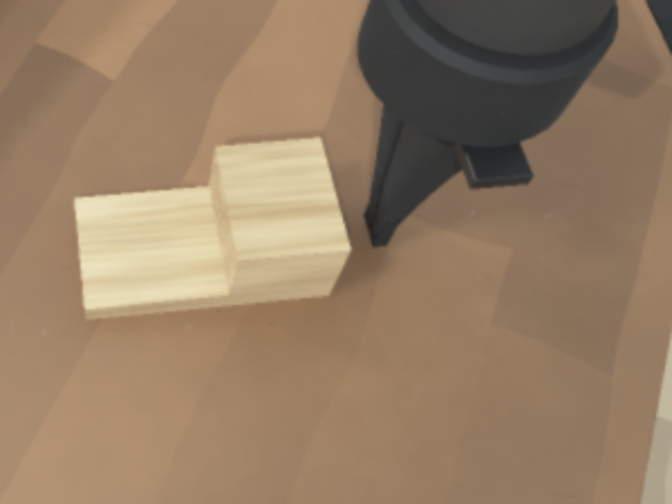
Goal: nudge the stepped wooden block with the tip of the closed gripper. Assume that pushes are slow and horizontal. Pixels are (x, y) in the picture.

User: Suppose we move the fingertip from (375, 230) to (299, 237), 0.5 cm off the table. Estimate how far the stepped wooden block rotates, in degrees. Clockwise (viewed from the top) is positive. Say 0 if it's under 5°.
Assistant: 0
